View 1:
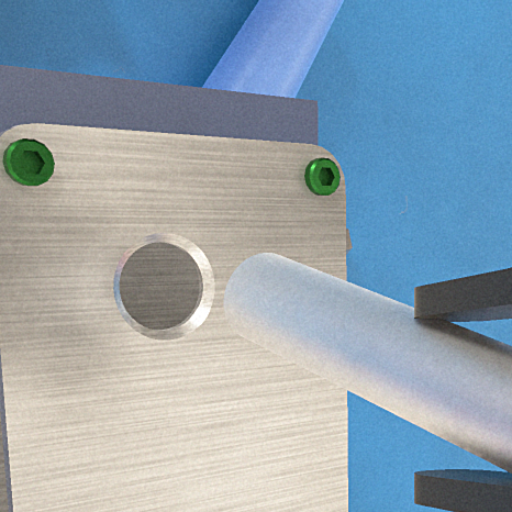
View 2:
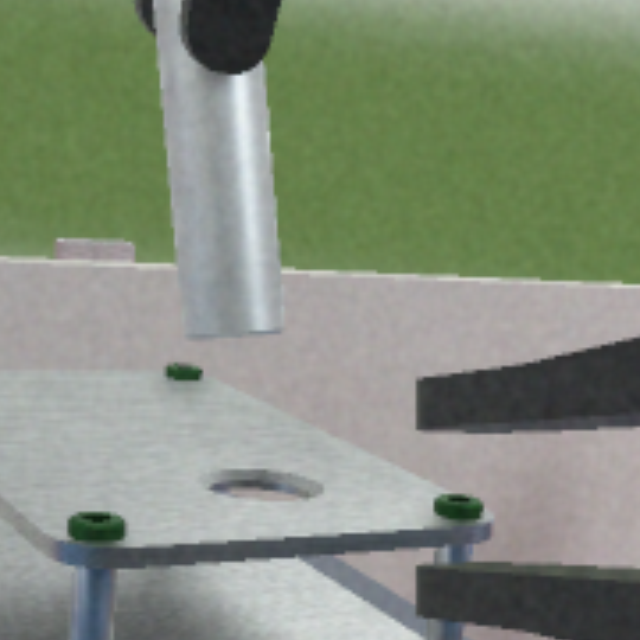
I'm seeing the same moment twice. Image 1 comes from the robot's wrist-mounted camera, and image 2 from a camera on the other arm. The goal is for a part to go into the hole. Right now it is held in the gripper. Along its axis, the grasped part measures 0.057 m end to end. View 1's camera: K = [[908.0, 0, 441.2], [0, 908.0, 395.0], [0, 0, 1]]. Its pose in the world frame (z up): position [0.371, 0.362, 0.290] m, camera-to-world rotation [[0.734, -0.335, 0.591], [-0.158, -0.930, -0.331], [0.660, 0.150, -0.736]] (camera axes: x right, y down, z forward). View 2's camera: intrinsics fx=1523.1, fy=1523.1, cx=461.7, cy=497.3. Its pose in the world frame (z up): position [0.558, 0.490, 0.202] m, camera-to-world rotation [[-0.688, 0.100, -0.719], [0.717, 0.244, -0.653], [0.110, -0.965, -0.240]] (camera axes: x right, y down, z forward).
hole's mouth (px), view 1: (166, 287)
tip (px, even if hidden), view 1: (259, 295)
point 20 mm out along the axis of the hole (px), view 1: (227, 295)
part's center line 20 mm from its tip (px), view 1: (347, 334)
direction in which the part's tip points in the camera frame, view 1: [-0.71, -0.33, 0.63]
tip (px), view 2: (234, 336)
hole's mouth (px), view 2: (261, 484)
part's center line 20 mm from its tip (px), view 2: (221, 179)
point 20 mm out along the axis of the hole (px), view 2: (273, 336)
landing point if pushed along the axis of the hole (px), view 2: (223, 485)
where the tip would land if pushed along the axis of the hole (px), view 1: (197, 287)
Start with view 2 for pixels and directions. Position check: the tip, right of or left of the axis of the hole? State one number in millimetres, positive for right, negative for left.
-4.9
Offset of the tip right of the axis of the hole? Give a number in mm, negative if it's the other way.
-4.9
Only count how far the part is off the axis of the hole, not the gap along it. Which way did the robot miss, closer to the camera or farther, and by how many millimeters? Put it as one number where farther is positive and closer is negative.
-2.2 mm
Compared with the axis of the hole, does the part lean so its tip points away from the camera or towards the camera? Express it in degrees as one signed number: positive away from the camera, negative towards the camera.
-8
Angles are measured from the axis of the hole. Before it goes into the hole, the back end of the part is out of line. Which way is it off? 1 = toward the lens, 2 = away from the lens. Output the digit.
2
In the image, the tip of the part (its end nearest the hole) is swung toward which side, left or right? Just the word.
right
